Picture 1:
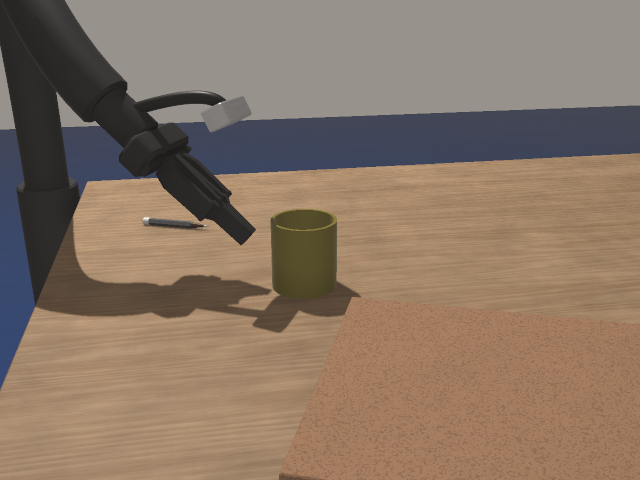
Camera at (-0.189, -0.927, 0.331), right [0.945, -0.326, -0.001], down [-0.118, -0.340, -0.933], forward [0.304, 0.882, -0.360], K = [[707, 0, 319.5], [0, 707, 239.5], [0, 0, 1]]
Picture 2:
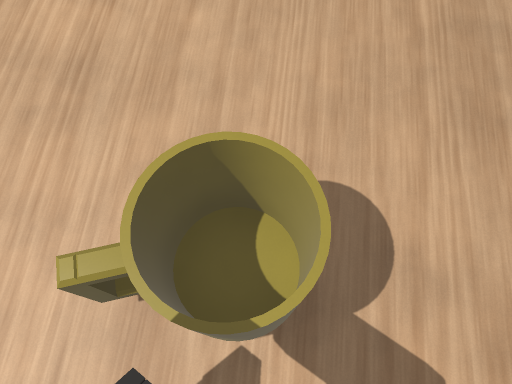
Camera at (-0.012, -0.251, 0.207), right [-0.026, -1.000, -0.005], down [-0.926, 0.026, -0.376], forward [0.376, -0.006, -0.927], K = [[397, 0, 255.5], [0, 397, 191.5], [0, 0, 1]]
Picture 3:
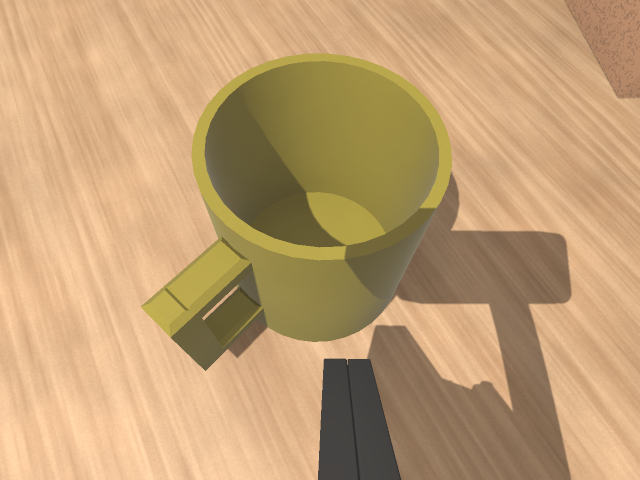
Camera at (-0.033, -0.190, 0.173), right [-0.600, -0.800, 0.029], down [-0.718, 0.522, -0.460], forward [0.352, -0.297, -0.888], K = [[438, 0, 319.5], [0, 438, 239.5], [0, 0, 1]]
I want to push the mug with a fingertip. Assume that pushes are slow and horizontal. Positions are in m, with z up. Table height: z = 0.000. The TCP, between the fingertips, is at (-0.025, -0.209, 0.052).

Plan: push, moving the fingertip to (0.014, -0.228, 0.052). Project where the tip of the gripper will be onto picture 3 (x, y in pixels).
(314, 247)

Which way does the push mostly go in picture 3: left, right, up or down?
up

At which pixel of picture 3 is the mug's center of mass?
(307, 232)

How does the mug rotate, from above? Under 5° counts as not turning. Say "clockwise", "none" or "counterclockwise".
none
